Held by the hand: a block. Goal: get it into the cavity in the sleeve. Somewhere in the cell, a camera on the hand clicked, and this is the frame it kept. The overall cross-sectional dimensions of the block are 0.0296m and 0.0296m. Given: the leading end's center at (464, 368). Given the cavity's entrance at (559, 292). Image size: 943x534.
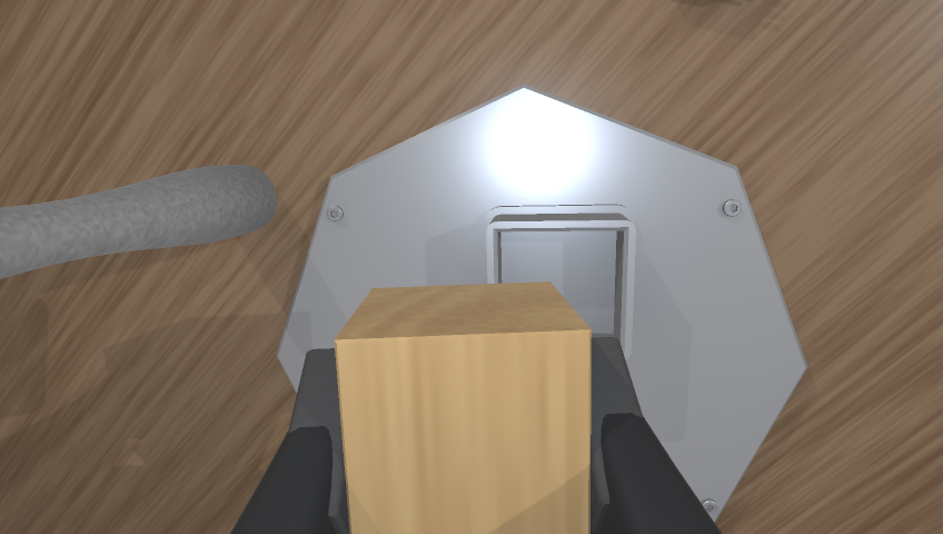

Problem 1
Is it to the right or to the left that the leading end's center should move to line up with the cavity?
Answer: Right
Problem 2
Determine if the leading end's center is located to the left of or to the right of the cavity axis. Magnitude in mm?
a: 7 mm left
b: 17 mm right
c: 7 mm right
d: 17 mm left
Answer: d
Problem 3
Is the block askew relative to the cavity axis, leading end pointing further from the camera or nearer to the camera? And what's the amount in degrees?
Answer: Further, 4 degrees
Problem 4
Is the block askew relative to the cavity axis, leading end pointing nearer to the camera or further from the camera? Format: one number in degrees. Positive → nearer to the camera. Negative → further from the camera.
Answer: -4
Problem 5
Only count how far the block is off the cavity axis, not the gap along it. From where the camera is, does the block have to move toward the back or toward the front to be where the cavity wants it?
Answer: front
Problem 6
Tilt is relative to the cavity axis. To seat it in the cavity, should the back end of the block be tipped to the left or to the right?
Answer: left
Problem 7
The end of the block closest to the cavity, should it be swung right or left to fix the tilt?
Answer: It should be swung right.
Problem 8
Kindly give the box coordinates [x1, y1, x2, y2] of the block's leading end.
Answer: [372, 281, 551, 452]
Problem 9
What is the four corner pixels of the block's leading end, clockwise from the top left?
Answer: (372, 287), (549, 281), (551, 445), (383, 452)
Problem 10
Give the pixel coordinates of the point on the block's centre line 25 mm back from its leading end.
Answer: (467, 440)
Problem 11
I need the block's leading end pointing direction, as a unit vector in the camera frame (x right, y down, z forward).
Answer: [-0.03, -0.17, 0.98]
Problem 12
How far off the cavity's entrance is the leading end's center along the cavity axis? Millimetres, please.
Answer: 45 mm
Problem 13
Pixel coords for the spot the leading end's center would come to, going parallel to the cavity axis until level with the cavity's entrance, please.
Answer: (488, 297)
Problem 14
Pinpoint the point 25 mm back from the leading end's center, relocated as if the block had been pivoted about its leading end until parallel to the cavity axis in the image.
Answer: (438, 448)
